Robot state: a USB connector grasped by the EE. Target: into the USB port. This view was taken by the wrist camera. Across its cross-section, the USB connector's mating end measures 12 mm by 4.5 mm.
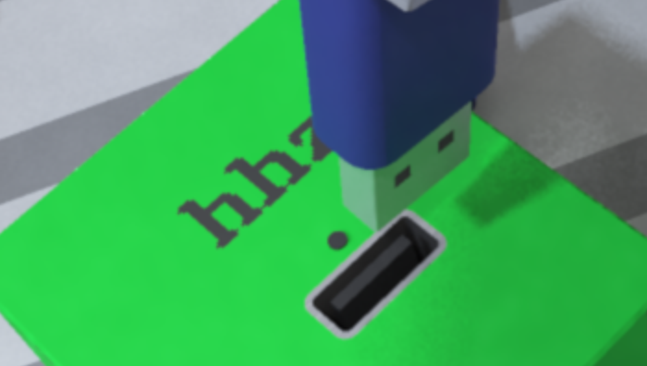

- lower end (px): [407, 180]
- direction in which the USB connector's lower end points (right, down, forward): [-0.02, 0.56, 0.83]
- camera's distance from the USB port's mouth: 13.9 cm
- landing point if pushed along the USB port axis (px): [424, 233]
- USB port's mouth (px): [376, 273]

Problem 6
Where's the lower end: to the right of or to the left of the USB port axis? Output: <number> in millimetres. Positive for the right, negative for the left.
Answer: 5.6
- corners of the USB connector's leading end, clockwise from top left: [341, 204], [436, 128], [471, 156], [376, 234]
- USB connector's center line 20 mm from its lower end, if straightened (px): [362, 43]

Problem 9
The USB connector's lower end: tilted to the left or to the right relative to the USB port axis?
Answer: left

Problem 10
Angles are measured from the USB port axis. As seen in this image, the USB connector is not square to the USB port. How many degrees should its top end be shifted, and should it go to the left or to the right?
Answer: 9 degrees, to the left

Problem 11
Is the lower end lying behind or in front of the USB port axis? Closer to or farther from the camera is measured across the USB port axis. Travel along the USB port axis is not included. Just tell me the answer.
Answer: behind

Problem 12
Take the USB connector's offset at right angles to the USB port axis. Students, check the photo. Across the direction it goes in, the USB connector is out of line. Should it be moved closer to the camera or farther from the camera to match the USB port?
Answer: Closer
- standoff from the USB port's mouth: 9.3 mm
